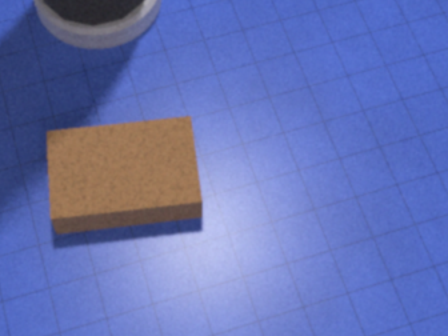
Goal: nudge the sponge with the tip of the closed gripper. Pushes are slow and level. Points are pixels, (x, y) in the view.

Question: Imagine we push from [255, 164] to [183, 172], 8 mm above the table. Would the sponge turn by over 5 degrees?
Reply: No
